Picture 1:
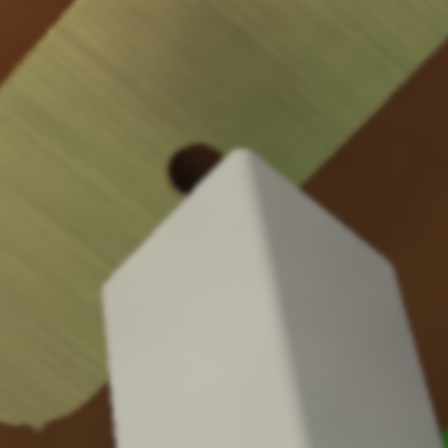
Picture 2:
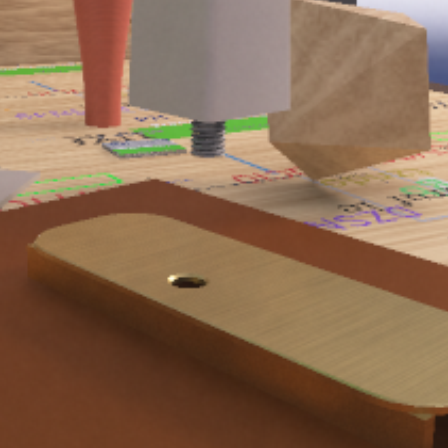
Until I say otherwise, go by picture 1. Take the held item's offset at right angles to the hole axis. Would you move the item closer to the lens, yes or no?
No
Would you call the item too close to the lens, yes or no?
Yes
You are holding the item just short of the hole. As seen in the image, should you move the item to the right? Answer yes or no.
No
